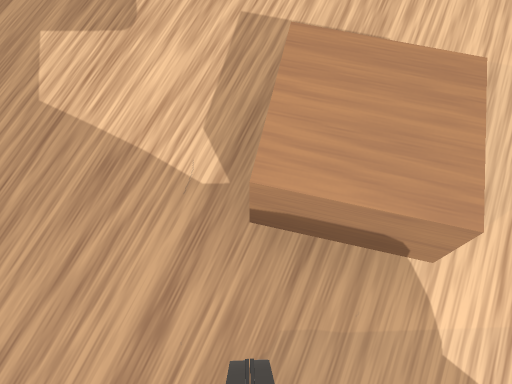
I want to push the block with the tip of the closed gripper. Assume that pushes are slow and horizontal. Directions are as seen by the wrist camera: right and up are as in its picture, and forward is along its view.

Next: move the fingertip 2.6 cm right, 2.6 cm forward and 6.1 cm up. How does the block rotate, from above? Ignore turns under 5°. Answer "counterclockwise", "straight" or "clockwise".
clockwise
